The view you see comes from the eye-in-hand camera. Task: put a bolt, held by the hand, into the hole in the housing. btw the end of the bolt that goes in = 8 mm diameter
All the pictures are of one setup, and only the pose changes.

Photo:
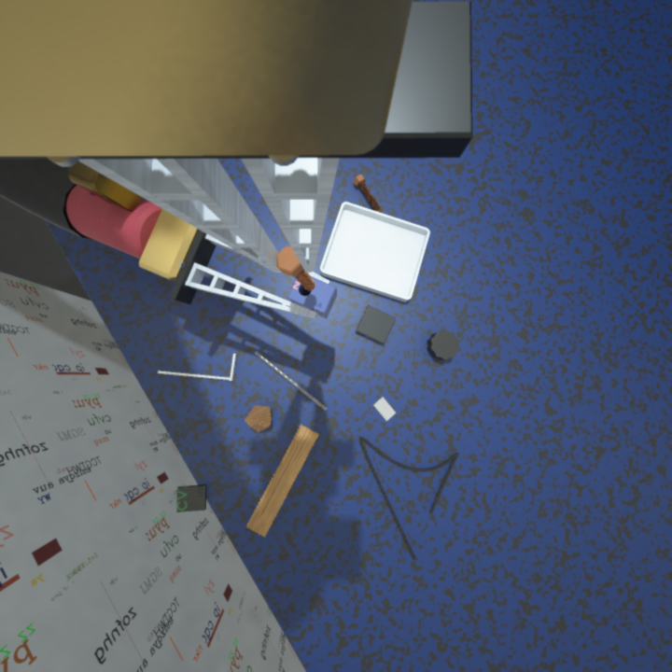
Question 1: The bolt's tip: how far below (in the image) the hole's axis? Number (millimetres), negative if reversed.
-0.4
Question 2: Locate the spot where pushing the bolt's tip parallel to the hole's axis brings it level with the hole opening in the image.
[312, 289]

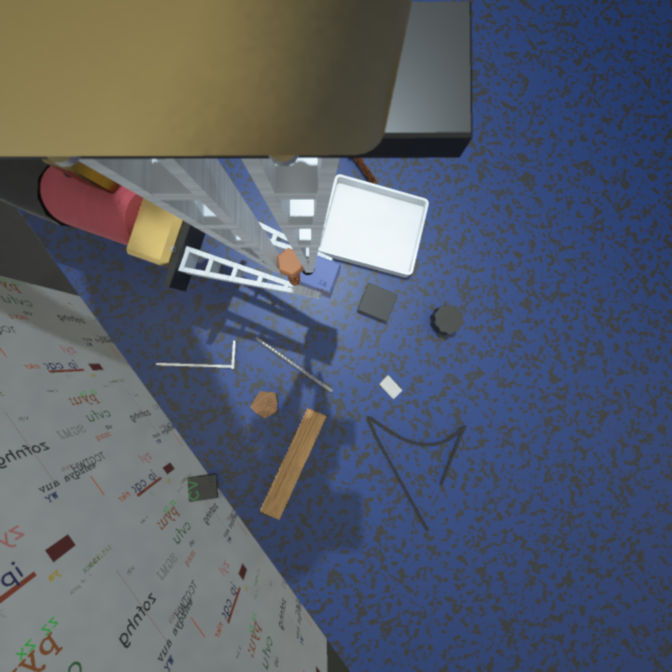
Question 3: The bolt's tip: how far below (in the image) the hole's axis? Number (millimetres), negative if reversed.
8.5
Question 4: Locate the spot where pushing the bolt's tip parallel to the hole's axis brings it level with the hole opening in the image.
[295, 280]

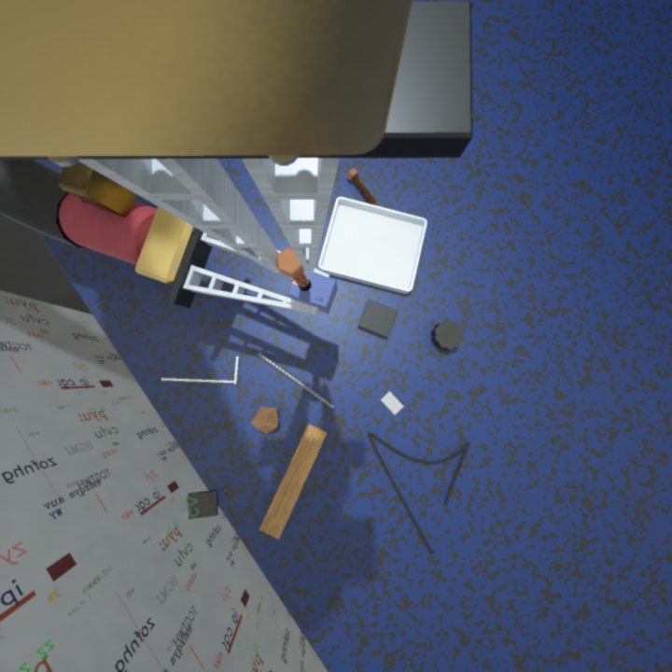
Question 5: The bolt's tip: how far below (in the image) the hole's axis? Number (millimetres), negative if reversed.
0.0
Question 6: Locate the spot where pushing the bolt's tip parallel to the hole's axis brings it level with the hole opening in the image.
[304, 284]

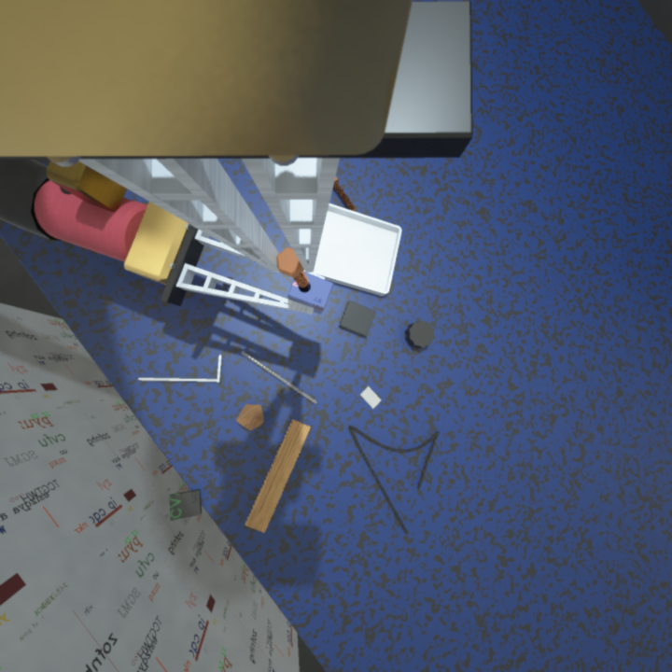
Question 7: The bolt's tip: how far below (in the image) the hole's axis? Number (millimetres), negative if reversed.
1.2
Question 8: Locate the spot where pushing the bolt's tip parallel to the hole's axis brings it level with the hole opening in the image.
[302, 288]

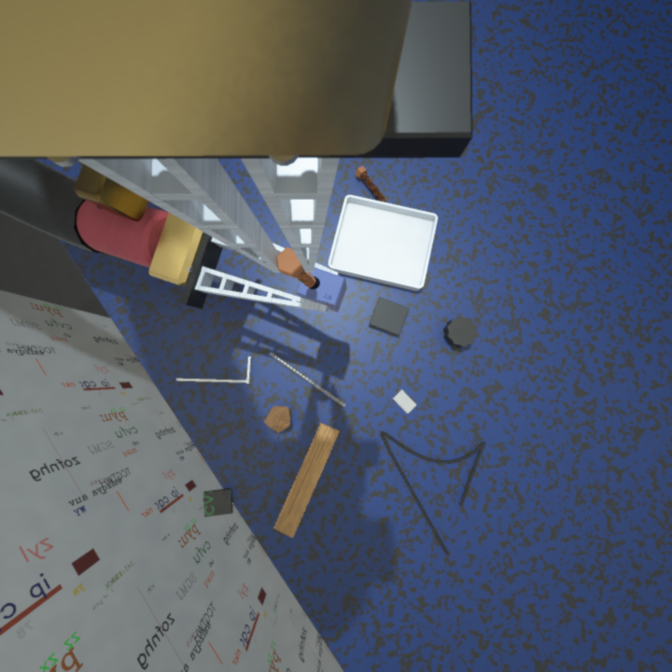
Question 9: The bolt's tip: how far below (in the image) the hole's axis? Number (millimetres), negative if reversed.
1.2
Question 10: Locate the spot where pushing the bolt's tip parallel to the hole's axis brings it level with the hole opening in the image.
[312, 284]

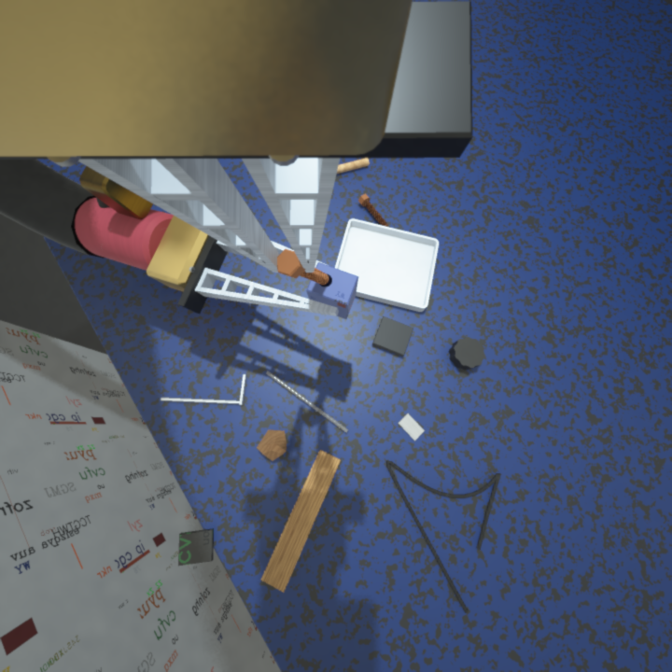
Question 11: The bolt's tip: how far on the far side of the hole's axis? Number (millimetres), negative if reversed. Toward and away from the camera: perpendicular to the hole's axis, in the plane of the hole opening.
0.9
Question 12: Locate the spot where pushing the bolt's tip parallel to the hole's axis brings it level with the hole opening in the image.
[323, 279]

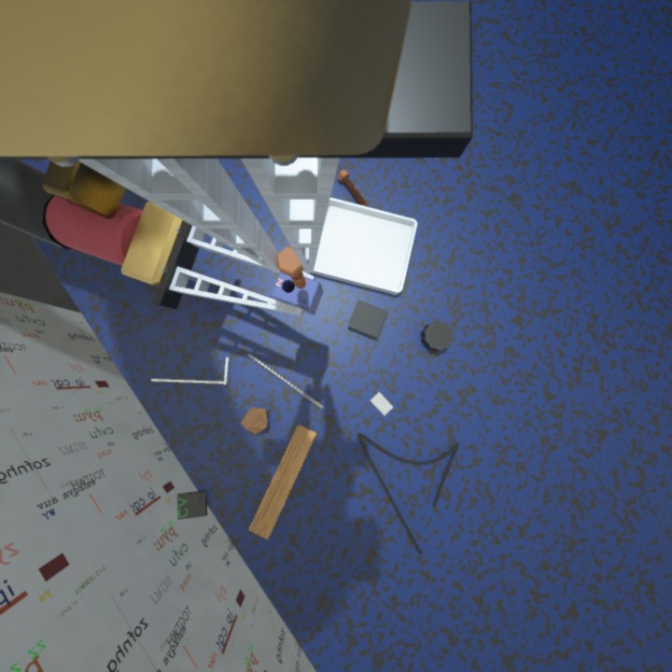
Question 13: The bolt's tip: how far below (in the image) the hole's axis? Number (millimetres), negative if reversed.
0.2
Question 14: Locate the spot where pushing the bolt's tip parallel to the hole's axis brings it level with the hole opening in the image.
[303, 286]

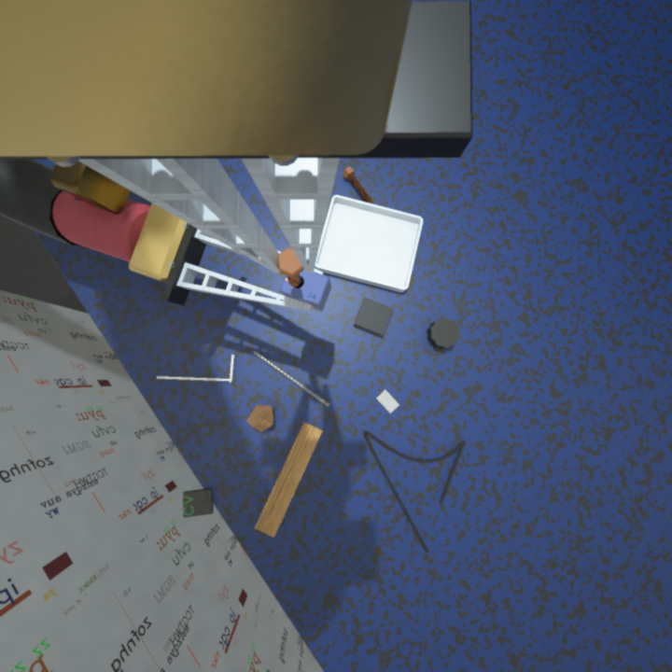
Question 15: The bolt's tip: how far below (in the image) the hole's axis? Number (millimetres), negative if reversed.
1.8
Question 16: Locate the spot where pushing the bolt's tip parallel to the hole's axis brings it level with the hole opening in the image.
[296, 284]
